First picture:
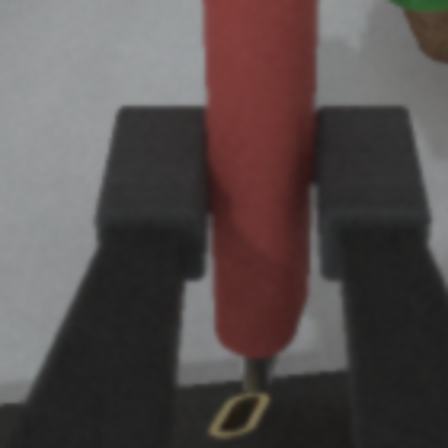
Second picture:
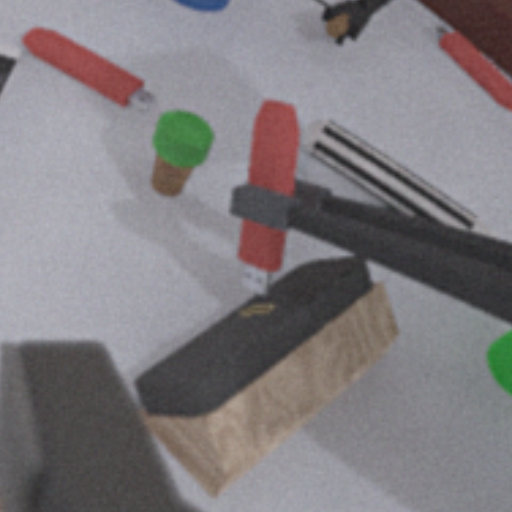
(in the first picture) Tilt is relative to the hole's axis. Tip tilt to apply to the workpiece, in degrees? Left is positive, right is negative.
-7°
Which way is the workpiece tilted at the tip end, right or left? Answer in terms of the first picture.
Left
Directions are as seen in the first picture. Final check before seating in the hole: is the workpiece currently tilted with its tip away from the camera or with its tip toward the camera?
It is tilted with its tip 28° away from the camera.
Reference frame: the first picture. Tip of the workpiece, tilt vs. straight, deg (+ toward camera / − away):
-28°
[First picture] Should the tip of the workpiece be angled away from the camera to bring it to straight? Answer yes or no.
no
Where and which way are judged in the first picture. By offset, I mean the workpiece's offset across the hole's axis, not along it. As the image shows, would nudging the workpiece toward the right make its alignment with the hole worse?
Yes
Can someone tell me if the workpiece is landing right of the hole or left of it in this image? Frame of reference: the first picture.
It's landing right of it.
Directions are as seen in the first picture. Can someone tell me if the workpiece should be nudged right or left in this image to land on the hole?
It should be nudged left.
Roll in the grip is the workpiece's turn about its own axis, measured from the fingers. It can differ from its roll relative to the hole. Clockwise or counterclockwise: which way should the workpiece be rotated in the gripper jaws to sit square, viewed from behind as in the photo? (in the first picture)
Counterclockwise
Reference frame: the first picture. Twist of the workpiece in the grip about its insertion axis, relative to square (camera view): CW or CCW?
CW
